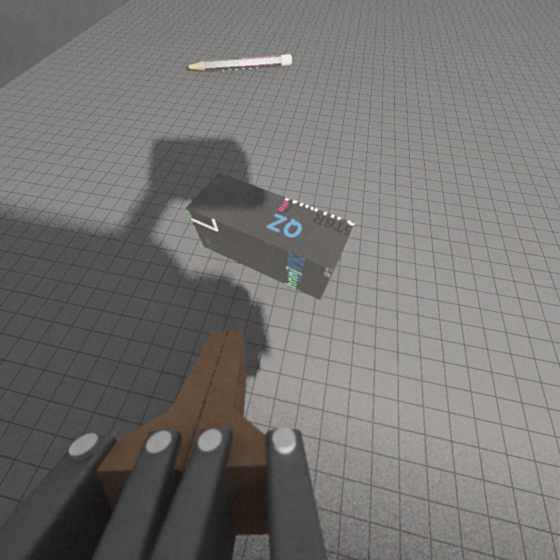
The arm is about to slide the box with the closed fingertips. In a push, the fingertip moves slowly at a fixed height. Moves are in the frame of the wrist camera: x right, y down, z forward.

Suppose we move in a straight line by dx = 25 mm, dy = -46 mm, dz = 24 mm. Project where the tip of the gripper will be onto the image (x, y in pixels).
(290, 250)

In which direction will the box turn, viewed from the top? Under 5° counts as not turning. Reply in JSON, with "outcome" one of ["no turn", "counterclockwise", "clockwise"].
{"outcome": "counterclockwise"}
